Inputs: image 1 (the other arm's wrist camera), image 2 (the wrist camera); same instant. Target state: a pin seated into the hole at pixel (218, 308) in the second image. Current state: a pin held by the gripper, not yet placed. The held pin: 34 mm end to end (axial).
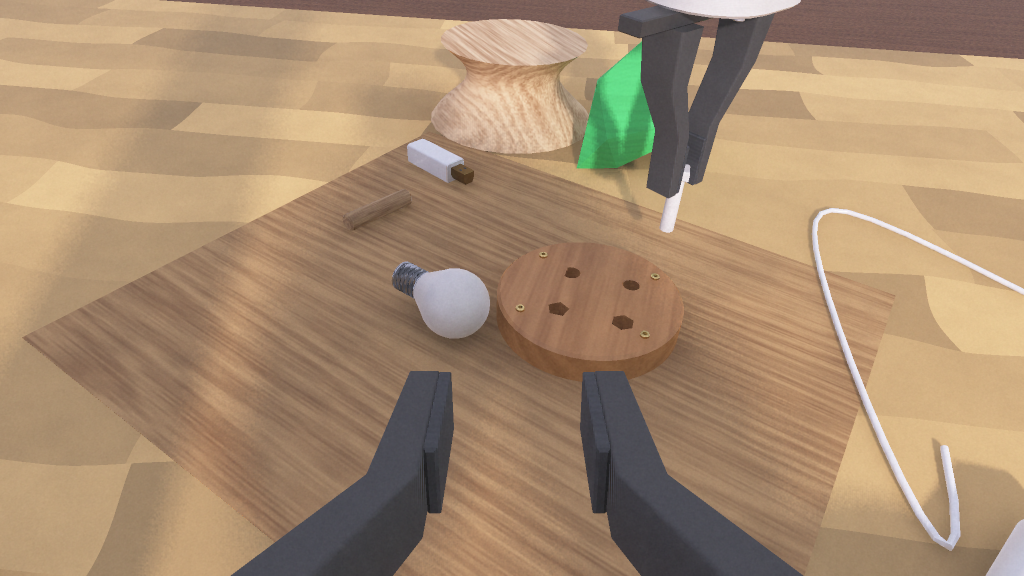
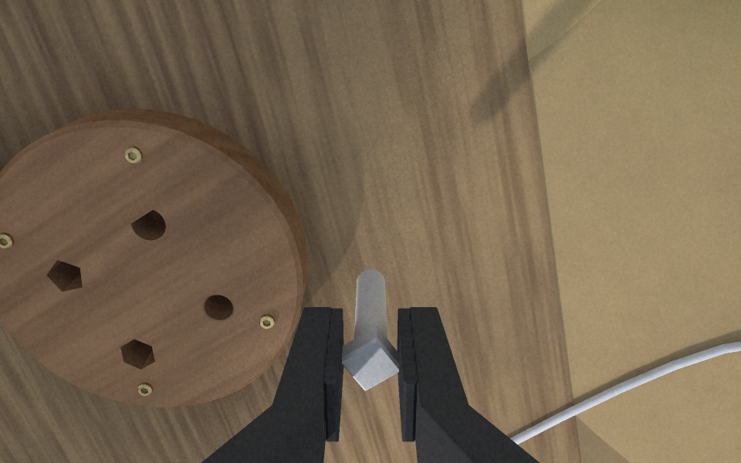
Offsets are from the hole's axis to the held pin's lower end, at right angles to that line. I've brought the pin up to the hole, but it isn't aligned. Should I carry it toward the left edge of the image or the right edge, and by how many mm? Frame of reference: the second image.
The left edge, 35.6 mm

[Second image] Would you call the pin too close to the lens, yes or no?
Yes
